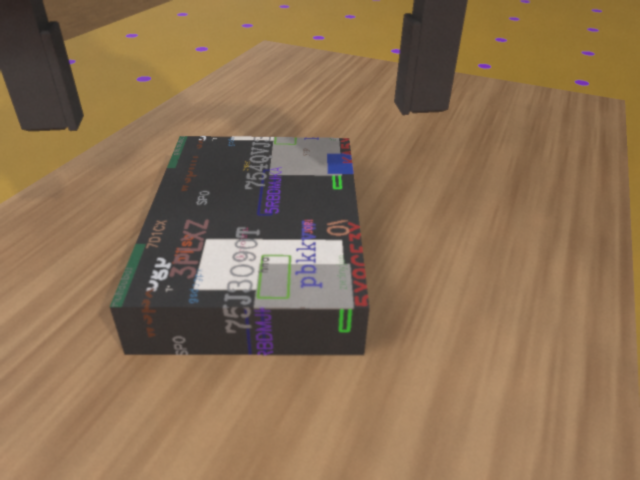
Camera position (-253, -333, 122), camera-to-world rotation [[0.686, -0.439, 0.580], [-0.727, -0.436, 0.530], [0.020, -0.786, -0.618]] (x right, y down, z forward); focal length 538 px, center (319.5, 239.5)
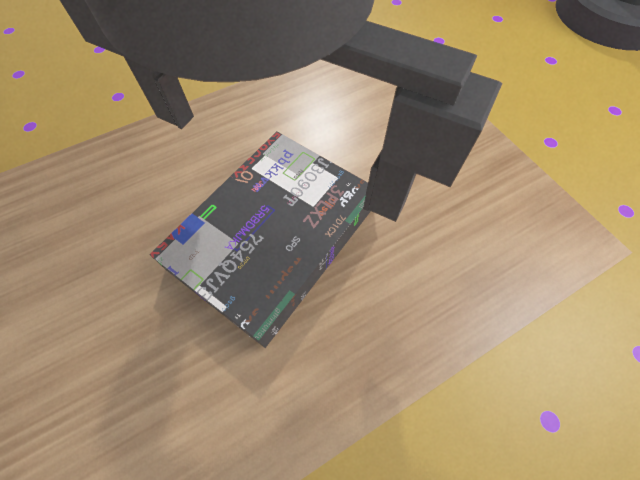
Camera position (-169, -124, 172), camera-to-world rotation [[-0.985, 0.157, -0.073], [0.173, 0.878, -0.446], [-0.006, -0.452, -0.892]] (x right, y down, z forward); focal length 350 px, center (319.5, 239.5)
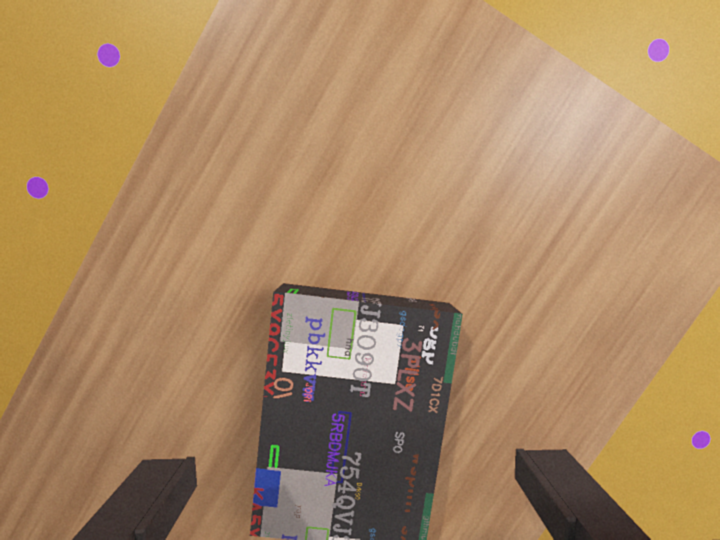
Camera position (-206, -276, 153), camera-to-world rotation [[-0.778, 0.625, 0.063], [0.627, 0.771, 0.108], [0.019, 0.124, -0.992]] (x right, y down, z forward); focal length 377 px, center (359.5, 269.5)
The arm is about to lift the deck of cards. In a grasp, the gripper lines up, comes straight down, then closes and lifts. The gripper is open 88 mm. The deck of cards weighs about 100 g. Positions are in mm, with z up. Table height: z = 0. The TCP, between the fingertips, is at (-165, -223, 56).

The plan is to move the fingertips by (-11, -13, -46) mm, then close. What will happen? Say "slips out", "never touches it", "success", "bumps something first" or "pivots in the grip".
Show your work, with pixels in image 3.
Open fingertips: (242, 354) and (466, 349)
Their height above the table: 10 mm
Way in: clear.
The fingers overlap it by 9 mm from their tips.
Width at the pads: 70 mm
Once gripped, the pads press on it about 5° from head-on.
Weight: about 100 g
Center of mass: (352, 415), 27 mm horizontally from the middle of where it's gripped
The pads can hold that.
Answer: success

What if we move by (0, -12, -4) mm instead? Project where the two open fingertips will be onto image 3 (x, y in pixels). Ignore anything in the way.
(174, 430) and (483, 423)

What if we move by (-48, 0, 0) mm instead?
(330, 365) and (655, 358)

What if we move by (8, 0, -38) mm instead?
(222, 418) and (454, 413)

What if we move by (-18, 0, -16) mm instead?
(261, 402) and (539, 396)

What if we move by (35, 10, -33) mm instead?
(181, 487) and (417, 481)

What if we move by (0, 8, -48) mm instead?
(259, 408) and (476, 403)
